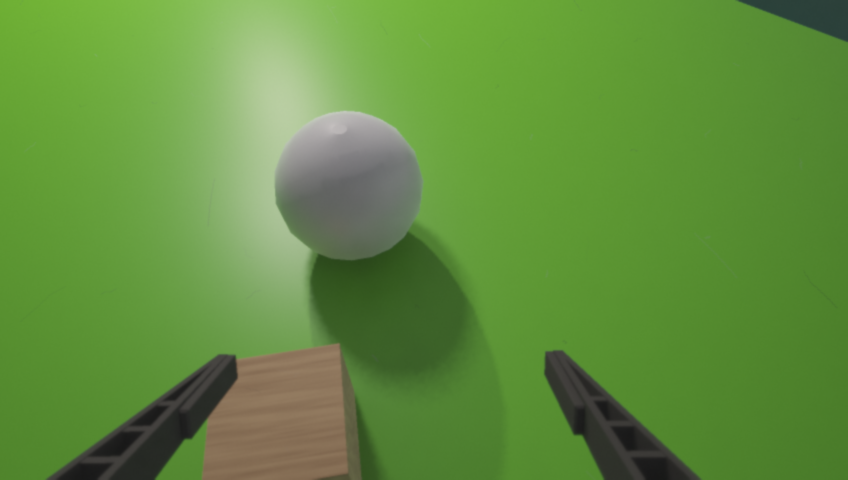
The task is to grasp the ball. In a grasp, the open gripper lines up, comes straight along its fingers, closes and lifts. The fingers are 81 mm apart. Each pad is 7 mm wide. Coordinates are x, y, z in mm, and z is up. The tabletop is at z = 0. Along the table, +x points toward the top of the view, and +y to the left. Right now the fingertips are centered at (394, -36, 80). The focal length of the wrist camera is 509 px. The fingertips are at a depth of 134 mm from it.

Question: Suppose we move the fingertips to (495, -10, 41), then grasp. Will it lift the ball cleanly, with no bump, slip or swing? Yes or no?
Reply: Yes

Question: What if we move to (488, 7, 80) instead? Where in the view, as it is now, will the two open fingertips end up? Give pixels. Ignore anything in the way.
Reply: (181, 132) and (394, 129)

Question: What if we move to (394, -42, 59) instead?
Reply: (281, 396) and (553, 393)
